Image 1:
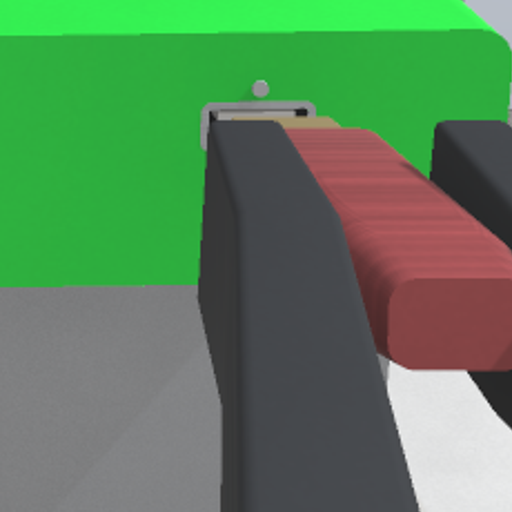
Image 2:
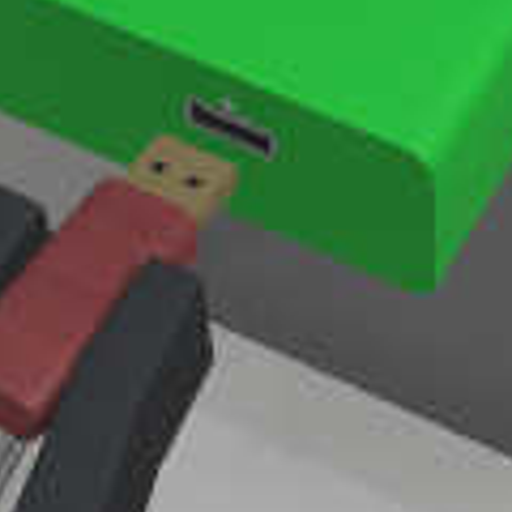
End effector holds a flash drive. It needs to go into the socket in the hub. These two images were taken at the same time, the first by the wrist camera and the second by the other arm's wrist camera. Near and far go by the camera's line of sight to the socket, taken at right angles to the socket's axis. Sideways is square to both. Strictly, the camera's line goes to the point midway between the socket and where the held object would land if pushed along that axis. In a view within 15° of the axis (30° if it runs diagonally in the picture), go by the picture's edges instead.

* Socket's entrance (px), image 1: (257, 126)
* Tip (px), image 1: (280, 135)
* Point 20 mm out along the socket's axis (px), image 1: (310, 212)
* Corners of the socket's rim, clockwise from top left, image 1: (209, 109), (308, 108), (305, 143), (207, 144)
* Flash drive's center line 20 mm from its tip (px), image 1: (341, 199)
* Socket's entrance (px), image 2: (231, 128)
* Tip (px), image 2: (198, 159)
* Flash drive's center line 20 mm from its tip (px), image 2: (117, 257)
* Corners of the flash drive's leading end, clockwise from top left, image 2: (159, 130), (237, 165), (237, 188), (159, 153)
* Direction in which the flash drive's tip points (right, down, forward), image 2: [0.44, -0.65, 0.62]
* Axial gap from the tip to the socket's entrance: 8 mm
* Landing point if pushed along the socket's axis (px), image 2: (230, 114)
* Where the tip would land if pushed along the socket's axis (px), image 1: (260, 103)

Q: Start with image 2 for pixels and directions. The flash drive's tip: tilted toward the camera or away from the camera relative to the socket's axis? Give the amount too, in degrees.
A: 8.4 deg away

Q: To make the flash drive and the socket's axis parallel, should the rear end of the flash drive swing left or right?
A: Right

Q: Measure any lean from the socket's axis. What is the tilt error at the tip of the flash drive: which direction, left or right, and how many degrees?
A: Right, 3.5°

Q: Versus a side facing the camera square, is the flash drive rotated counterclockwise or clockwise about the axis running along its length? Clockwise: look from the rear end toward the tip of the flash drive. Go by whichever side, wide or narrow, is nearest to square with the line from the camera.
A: Counterclockwise

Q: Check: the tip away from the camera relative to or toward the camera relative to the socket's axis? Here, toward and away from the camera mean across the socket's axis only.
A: Toward
